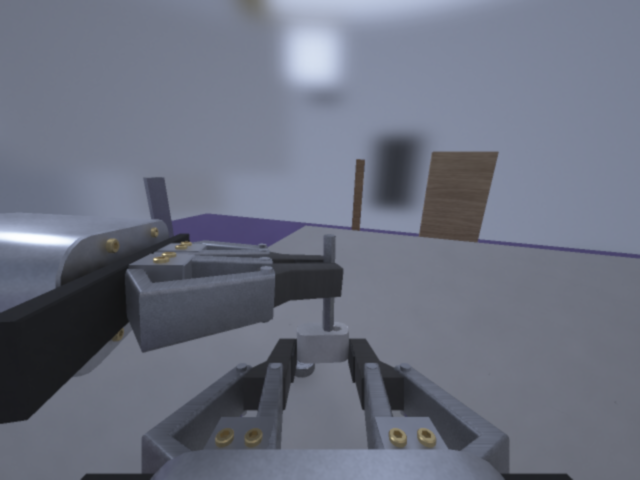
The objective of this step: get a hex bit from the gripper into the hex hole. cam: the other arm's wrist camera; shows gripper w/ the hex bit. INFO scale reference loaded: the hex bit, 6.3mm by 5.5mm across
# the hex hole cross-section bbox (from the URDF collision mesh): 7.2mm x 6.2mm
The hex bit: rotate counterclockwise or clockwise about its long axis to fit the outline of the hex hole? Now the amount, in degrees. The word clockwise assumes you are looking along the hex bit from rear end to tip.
Hard to tell from this view: probably between 24° clockwise and 17° counterclockwise. I'd look again from closer, or from another side.

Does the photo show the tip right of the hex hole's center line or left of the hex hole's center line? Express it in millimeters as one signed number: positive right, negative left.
-4.3

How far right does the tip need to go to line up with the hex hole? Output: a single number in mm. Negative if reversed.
+4.3

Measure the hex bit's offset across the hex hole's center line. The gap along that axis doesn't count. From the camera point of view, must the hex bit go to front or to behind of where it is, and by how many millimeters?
To behind, 7.4 mm

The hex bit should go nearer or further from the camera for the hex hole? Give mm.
Further, 7.4 mm.

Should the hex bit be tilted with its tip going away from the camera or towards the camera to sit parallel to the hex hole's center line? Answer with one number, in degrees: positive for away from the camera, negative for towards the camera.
-7
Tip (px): [328, 329]
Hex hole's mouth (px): [335, 328]
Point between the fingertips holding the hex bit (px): [332, 274]
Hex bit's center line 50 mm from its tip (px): [329, 240]
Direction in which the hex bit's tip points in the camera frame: [-0.01, 0.98, 0.18]
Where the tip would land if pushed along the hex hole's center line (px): [328, 333]
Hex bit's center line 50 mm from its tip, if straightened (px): [328, 239]
